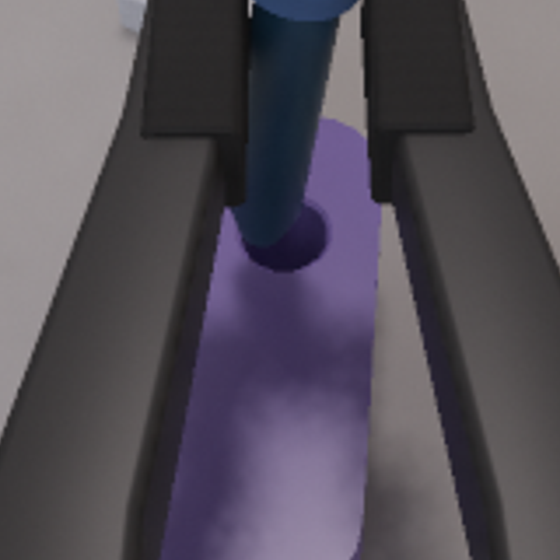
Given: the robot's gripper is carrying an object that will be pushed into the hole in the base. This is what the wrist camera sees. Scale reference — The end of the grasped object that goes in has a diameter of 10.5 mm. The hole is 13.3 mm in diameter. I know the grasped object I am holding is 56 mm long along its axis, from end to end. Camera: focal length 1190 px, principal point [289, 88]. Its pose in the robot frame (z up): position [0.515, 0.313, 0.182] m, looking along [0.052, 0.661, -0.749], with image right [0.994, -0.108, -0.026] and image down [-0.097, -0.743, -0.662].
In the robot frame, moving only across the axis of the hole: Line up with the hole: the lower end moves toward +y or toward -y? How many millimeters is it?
4.6 mm +y
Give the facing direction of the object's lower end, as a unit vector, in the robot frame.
[-0.14, 0.01, -0.99]
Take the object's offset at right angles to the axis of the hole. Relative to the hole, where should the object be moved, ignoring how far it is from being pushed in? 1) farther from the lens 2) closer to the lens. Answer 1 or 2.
1
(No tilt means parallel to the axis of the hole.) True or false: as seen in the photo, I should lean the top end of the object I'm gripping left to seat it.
True
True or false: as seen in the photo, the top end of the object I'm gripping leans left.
False
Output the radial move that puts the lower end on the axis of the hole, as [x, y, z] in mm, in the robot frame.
[3.7, 4.6, 0.0]
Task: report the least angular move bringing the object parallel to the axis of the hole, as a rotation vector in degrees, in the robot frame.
[0, -8, 0]
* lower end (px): [261, 227]
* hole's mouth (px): [284, 231]
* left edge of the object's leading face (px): [238, 227]
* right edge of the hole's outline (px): [327, 229]
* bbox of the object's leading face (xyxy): [238, 208, 284, 246]
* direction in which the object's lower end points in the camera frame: [-0.11, 0.66, 0.74]
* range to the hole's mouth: 18.5 cm
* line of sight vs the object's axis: 35°
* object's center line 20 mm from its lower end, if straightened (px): [254, 141]
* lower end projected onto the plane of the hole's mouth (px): [263, 259]
